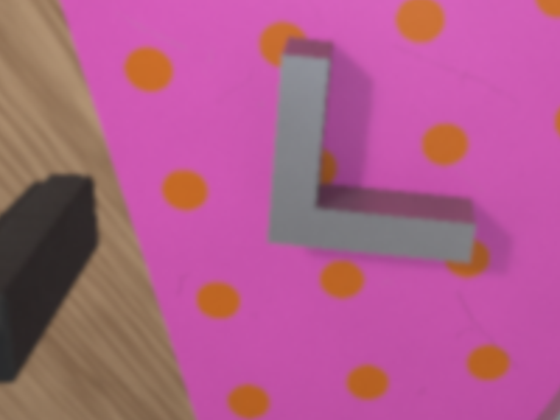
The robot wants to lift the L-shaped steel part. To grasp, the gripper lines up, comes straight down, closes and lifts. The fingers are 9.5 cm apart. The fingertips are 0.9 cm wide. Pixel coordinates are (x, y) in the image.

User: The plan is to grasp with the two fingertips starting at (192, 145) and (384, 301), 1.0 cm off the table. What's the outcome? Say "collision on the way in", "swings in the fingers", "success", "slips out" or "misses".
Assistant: slips out
